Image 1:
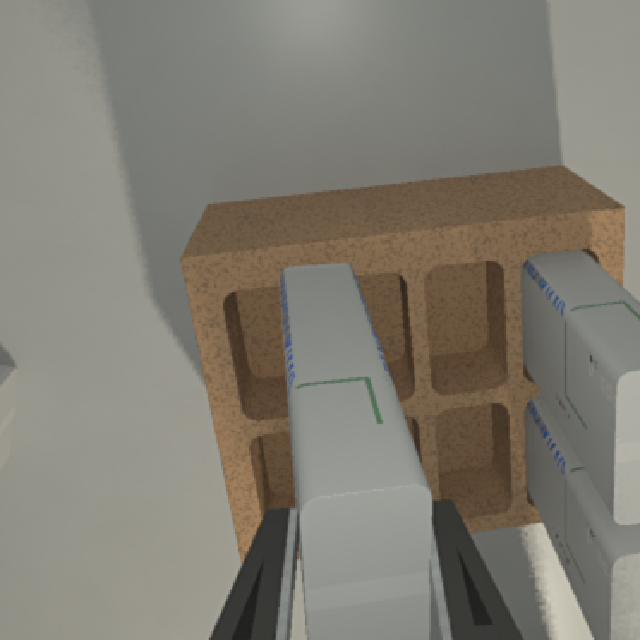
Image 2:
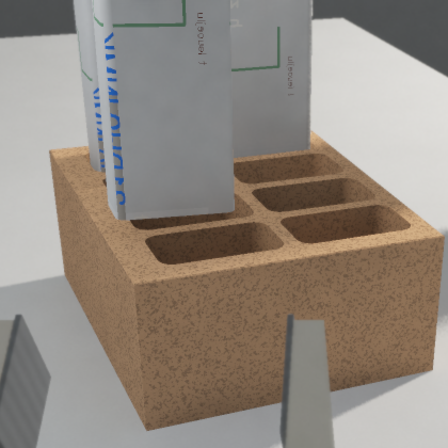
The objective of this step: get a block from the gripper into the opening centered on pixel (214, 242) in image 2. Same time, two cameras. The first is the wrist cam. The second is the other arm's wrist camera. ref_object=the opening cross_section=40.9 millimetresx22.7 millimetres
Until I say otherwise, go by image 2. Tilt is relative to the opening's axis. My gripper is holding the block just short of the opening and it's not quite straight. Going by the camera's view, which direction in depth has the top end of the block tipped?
Away from the camera
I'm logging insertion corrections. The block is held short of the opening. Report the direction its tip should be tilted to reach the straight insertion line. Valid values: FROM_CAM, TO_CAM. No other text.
FROM_CAM
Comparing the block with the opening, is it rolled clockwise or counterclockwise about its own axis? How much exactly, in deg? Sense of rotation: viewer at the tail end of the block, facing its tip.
clockwise, 4°
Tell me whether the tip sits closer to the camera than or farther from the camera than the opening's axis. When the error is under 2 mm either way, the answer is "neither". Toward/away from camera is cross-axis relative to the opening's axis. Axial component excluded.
farther
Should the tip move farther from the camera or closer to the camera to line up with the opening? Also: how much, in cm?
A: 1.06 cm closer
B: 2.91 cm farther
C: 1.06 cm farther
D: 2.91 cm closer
A
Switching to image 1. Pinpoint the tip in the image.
(319, 330)
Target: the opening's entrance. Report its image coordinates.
(273, 354)
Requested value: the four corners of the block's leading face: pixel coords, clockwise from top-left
(278, 267), (354, 261), (357, 387), (287, 394)
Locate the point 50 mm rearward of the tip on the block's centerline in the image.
(341, 444)
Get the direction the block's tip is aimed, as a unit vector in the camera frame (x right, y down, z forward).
[-0.19, -0.35, 0.92]
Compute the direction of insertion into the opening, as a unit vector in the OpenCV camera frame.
[-0.12, -0.33, 0.94]
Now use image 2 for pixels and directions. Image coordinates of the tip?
(171, 207)
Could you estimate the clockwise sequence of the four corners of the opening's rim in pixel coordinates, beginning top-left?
(141, 237), (263, 220), (288, 247), (161, 266)
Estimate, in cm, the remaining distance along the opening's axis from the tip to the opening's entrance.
0.77 cm
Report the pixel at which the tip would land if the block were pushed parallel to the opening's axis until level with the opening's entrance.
(172, 229)
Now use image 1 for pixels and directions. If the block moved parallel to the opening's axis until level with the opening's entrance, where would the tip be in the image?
(319, 317)
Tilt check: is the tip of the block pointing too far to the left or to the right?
left
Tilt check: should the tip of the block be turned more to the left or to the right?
right
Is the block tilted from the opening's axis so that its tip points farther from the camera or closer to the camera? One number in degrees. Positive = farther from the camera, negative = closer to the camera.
-1
